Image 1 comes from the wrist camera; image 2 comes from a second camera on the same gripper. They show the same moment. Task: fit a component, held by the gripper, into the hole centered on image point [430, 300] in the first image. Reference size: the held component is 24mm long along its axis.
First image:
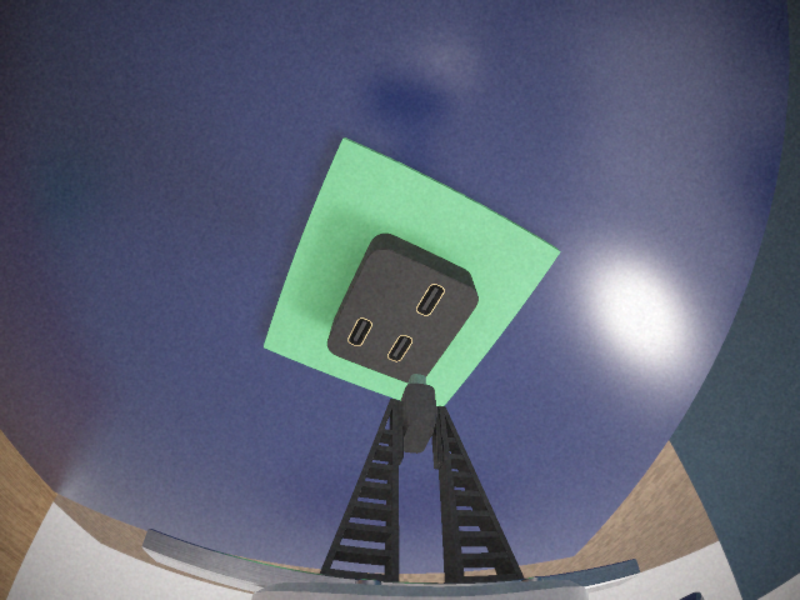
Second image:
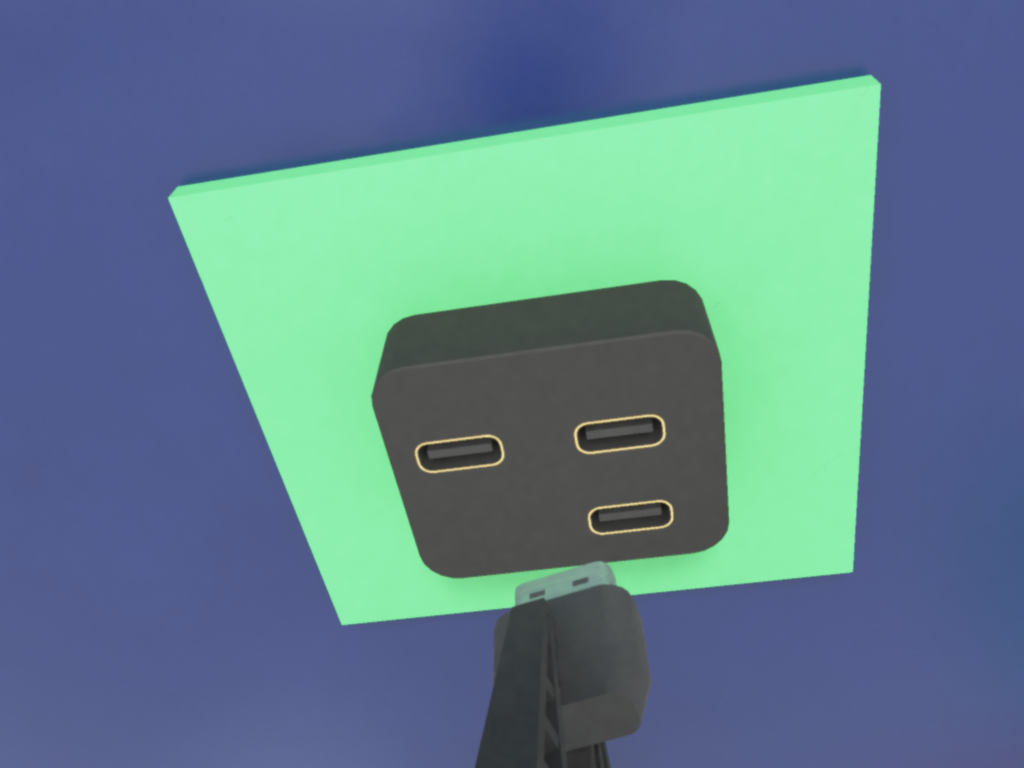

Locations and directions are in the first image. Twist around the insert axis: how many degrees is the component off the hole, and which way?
13°, counterclockwise
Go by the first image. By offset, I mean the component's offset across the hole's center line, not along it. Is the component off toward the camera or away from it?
away
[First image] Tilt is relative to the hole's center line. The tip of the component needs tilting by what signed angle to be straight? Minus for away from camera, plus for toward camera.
-2°
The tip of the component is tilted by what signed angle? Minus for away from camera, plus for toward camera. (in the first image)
+2°
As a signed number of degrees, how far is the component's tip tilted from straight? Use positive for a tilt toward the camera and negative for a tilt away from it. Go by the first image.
+2°
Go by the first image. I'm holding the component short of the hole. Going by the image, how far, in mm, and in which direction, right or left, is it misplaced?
8 mm, left
